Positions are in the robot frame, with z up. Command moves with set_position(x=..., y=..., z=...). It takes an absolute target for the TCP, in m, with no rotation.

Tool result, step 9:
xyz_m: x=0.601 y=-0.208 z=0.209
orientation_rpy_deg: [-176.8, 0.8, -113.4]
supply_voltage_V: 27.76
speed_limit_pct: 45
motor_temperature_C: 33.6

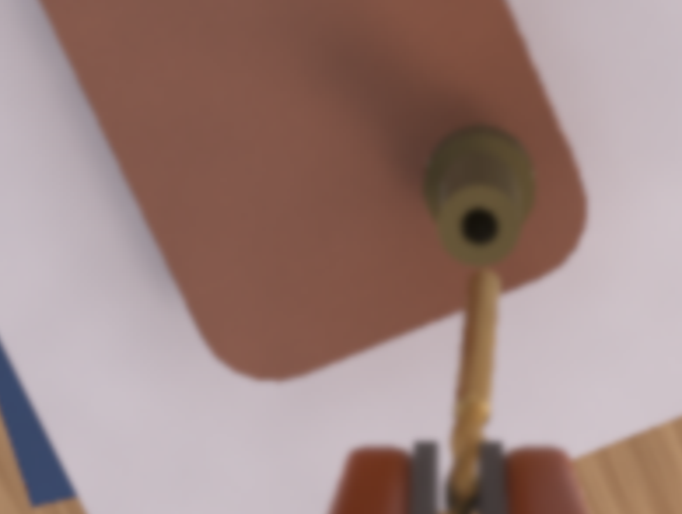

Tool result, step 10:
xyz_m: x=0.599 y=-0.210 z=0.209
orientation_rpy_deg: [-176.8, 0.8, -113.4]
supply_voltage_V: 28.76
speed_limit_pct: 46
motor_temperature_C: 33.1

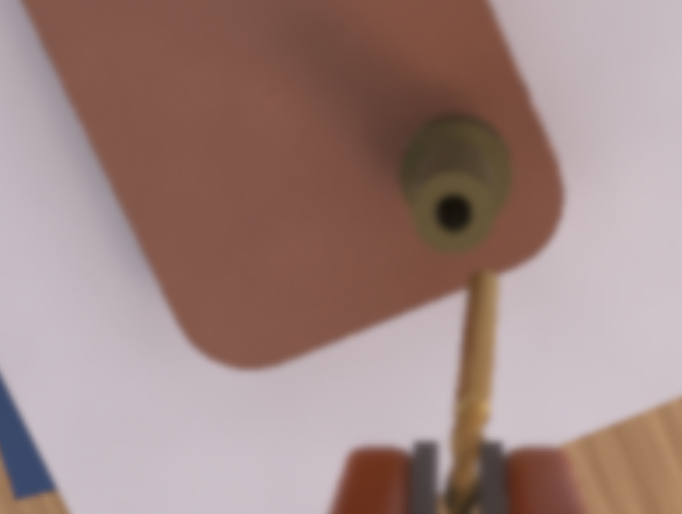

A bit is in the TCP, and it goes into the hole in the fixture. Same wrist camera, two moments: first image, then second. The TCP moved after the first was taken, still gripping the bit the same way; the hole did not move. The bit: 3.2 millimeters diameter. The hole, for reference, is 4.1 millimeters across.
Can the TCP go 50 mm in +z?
set_position(x=0.599, y=-0.210, z=0.259)

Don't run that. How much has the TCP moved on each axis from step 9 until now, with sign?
x=-0.002 y=-0.002 z=0.000
